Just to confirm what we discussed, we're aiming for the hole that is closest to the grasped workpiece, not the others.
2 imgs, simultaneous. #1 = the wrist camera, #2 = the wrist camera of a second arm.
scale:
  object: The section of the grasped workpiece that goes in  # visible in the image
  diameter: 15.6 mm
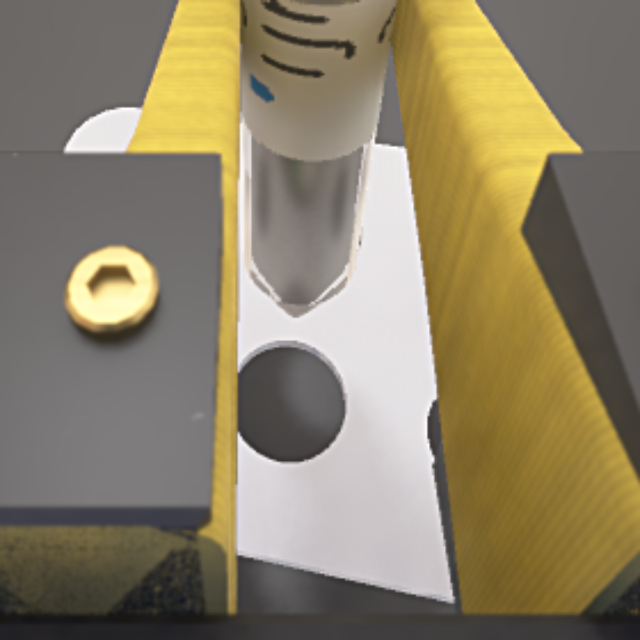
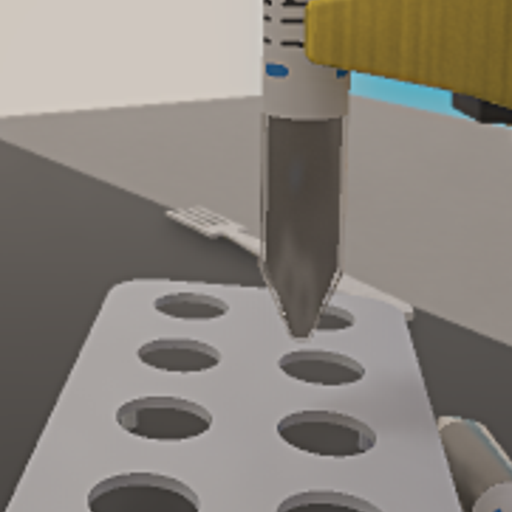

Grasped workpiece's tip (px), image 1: [295, 305]
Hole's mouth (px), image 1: [287, 398]
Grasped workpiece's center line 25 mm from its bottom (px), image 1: [302, 204]
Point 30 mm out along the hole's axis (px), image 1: [295, 308]
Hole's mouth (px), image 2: [326, 432]
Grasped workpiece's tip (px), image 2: [300, 338]
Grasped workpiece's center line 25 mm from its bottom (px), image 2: [302, 210]
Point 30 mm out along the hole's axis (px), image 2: [337, 282]
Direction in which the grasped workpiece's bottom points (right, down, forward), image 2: [0.00, 0.98, 0.18]
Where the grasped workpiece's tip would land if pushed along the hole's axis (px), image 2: [293, 430]
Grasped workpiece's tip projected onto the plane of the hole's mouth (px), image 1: [291, 359]
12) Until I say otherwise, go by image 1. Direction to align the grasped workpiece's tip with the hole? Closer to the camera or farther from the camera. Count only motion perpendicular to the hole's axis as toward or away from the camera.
Closer
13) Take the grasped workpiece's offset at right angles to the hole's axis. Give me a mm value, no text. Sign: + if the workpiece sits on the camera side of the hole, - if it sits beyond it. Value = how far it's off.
-6.2
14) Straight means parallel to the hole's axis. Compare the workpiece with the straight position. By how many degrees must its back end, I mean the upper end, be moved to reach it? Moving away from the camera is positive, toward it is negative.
-2°
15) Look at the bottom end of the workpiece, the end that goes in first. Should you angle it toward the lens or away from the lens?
away
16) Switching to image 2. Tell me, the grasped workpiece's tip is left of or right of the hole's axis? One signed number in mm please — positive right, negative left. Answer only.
-6.2
